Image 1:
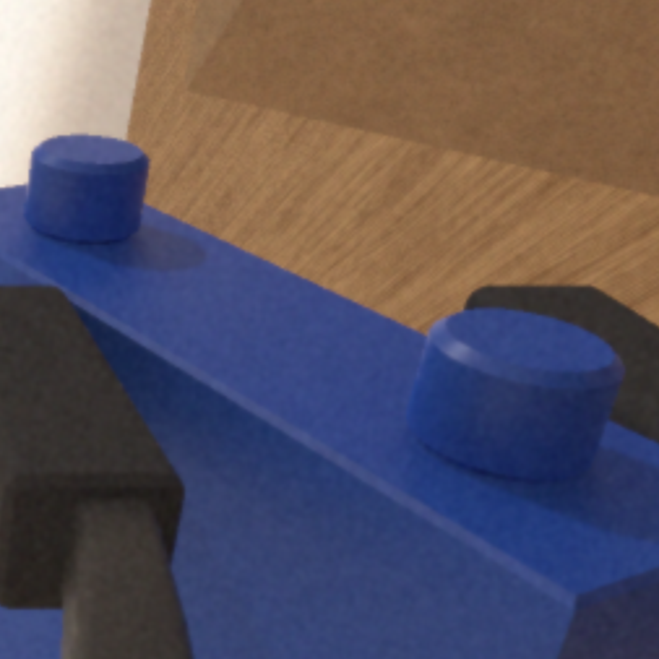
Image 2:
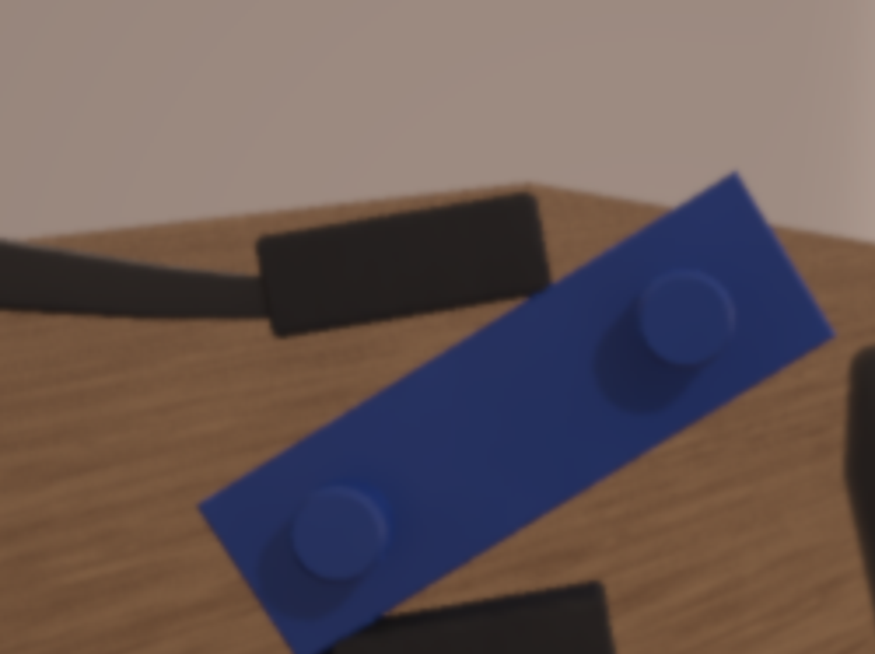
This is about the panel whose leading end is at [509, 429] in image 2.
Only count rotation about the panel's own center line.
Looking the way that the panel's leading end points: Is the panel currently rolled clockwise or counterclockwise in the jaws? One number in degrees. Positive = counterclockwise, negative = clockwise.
-22

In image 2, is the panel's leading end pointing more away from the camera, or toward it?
toward
